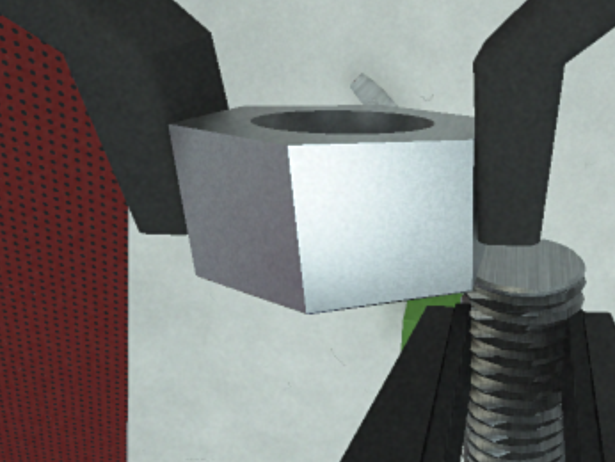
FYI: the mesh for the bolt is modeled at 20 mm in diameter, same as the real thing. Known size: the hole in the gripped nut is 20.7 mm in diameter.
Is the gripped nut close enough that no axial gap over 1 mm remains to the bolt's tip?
no
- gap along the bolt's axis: 6.6 mm
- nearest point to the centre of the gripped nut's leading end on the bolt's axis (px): (525, 220)
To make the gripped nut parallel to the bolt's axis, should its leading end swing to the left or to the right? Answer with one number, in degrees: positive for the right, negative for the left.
1
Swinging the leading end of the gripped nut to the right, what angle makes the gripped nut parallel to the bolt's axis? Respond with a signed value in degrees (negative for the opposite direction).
1
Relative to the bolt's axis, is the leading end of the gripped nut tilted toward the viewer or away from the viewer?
toward
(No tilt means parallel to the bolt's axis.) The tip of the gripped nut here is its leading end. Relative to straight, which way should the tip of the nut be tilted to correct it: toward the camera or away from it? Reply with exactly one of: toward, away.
away
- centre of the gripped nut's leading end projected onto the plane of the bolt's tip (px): (360, 305)
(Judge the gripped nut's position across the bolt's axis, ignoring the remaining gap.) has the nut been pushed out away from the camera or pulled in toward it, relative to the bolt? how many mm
pulled in toward the camera, 13.0 mm
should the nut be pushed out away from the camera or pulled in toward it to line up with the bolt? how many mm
pushed out away from the camera, 13.0 mm
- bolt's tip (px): (523, 260)
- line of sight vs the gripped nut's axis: 72°
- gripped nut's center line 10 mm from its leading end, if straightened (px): (347, 184)
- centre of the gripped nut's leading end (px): (355, 260)
